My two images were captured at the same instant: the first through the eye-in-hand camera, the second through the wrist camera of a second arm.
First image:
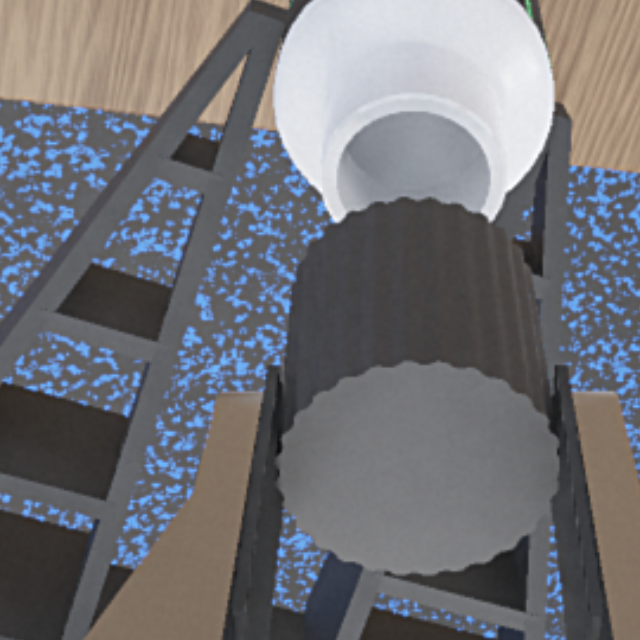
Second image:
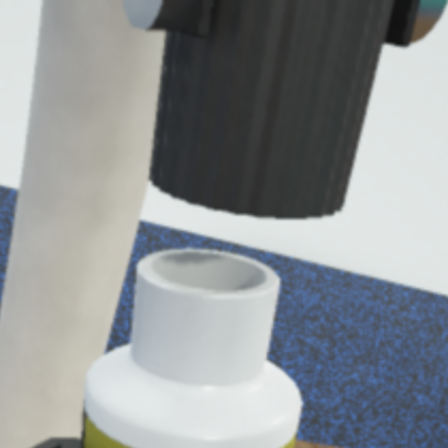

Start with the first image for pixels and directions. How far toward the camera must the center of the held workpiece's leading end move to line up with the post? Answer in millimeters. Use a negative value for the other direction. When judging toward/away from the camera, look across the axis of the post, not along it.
6.5

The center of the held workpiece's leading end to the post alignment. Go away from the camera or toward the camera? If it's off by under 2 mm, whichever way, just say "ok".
toward

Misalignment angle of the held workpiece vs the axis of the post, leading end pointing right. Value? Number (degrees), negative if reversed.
-1

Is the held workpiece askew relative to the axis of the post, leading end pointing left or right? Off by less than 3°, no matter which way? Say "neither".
neither
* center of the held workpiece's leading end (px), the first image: (413, 300)
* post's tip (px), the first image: (413, 180)
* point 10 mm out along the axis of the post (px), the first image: (413, 232)
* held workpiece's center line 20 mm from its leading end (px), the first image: (417, 438)
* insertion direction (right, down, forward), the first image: [0.00, -0.54, 0.84]
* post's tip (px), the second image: (208, 270)
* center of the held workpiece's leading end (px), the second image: (245, 190)
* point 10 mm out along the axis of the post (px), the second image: (219, 192)
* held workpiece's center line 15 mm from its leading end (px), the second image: (270, 49)
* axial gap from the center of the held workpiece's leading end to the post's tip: 11.9 mm
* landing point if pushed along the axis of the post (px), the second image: (231, 287)
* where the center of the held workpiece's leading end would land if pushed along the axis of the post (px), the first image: (413, 235)

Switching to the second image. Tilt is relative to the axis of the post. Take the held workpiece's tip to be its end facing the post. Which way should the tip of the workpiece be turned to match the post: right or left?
Right

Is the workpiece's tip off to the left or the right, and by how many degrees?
The left, 2°

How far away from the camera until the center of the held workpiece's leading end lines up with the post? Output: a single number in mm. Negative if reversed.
5.7

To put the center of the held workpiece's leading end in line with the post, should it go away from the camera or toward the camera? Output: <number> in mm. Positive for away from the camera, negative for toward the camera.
5.7
